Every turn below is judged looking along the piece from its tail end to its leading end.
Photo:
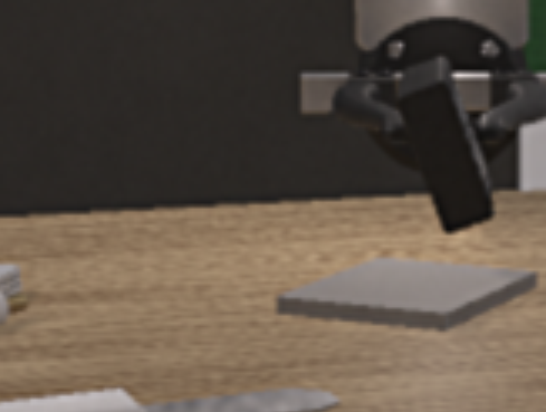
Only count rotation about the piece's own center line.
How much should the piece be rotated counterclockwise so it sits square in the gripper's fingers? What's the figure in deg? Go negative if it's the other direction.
19
